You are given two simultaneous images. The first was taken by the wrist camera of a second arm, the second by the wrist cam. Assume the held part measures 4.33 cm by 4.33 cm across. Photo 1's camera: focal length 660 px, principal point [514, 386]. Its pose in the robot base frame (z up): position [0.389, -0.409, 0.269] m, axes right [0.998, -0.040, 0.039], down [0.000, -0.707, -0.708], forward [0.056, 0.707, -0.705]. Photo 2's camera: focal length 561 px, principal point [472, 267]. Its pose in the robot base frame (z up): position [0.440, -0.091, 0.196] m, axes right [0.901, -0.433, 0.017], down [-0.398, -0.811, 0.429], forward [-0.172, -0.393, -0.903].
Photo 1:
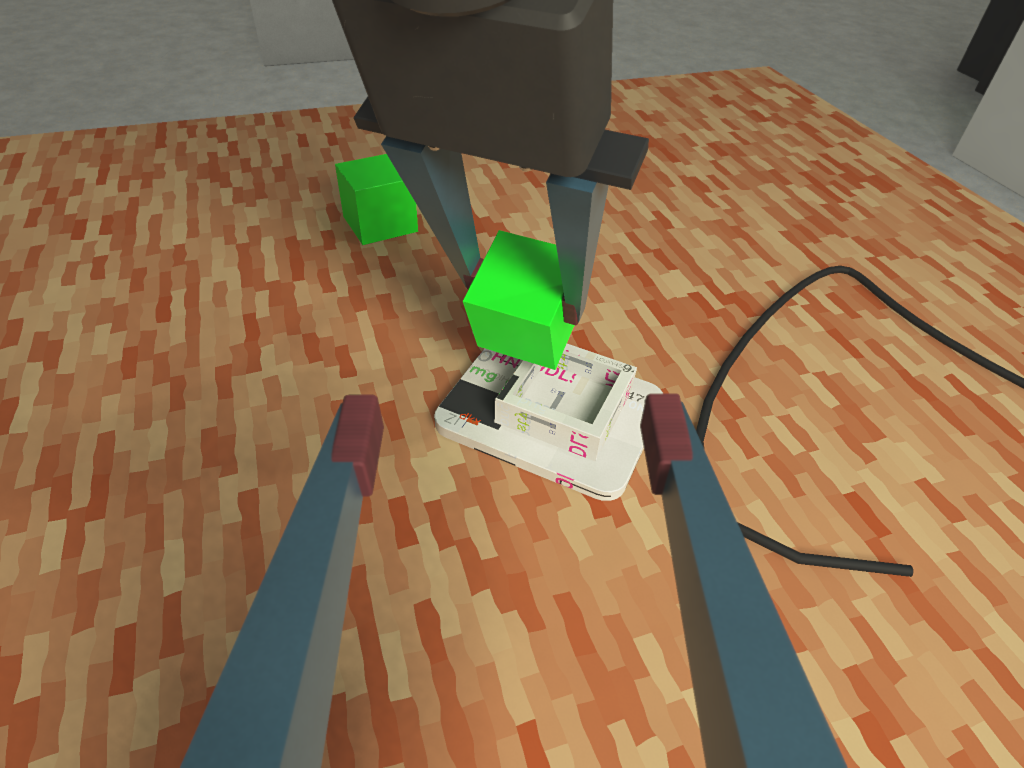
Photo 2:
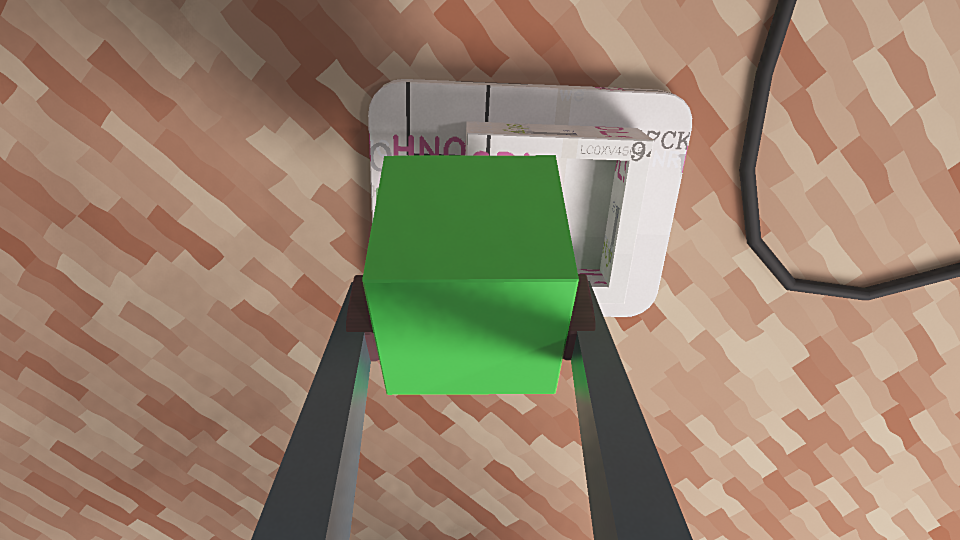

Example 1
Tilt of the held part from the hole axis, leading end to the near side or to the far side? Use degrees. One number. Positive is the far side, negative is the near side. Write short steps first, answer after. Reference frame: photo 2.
Leading end at [470, 219]
30 mm back along its center line: [470, 300]
If it were straight, that would be at [472, 264]
The difference has a component of 38.8 px to the far side
At about 3.77 px/mm, that's 38.8 / 3.77 = 10.3 mm
Its back end leans asin(10.3 / 30) = 20° that way, so its leading end points to the near side
Answer: -20

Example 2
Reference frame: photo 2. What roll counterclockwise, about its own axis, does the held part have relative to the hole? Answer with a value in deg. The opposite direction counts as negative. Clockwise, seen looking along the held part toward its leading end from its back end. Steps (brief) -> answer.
Across its leading end, its midline runs from [394, 219] to [545, 218]
Matched to the hole, that would run from [394, 216] to [545, 221]
So it's rolled about 3° counterclockwise
Answer: 3

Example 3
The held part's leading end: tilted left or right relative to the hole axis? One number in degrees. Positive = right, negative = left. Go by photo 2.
6

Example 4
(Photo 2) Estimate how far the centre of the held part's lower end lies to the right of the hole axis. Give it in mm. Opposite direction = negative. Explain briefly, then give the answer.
Leading end at [470, 219], hole at [551, 224]
Gap along the axis ≈ 22.1 mm
Pushed straight in, it lands at [469, 194]
Its miss has a component of 73.0 px left
Scale that way ≈ 3.13 px/mm
Offset = 73.0 / 3.13 = 23.3 mm
Answer: -23.3

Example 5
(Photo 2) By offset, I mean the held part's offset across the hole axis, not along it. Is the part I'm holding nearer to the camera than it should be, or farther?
It's nearer than it should be.

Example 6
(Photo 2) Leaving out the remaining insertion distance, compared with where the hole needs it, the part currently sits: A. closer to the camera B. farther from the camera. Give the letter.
A
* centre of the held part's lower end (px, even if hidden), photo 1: [531, 324]
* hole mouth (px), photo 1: [568, 382]
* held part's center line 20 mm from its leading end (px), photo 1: [527, 303]
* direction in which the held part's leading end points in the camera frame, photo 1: [0.11, 0.44, 0.89]
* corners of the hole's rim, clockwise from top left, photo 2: [487, 155], [629, 160], [608, 287], [480, 283]
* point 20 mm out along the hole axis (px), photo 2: [561, 249]
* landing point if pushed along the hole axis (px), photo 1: [529, 355]

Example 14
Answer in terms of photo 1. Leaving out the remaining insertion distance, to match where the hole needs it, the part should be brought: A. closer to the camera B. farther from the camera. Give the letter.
A

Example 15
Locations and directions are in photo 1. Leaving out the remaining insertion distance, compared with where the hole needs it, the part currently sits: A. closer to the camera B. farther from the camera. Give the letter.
B
